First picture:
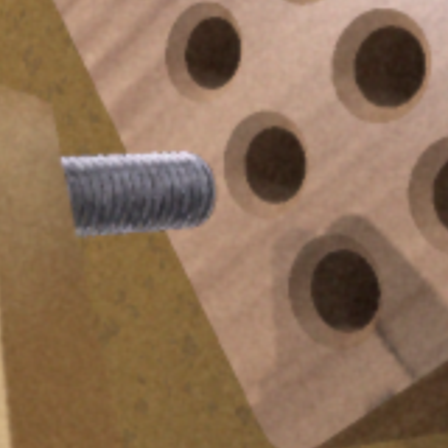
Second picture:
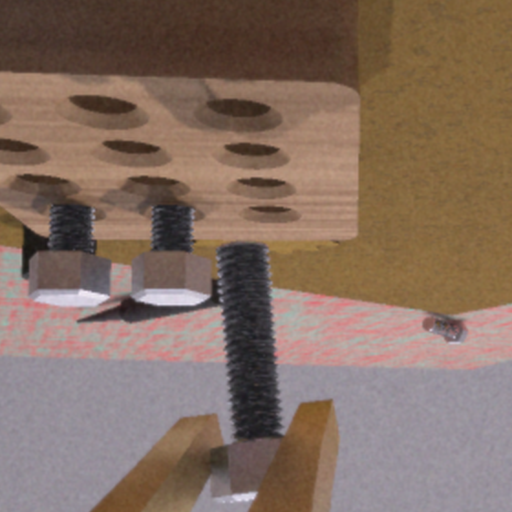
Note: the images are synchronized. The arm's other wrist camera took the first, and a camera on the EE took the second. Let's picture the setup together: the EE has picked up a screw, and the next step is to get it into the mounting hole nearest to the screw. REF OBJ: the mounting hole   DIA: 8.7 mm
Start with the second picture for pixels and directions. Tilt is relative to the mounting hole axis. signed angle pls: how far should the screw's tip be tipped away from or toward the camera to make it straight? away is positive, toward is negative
-2°
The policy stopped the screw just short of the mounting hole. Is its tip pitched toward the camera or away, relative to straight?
Its tip is pitched away from the camera.
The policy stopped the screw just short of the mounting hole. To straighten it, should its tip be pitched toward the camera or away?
Its tip should be pitched toward the camera.
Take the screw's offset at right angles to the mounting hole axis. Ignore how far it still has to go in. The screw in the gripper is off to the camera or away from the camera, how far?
To the camera, 4.3 mm.
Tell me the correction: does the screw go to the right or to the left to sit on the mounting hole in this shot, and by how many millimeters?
To the right, 1.3 millimeters
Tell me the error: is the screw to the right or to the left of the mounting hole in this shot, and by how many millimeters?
To the left, 1.3 millimeters
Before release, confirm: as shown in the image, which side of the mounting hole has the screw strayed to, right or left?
Left
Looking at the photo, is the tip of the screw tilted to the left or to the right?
To the left.
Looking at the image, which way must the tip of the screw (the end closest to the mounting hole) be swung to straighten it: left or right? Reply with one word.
right
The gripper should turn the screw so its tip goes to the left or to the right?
So the tip goes to the right.
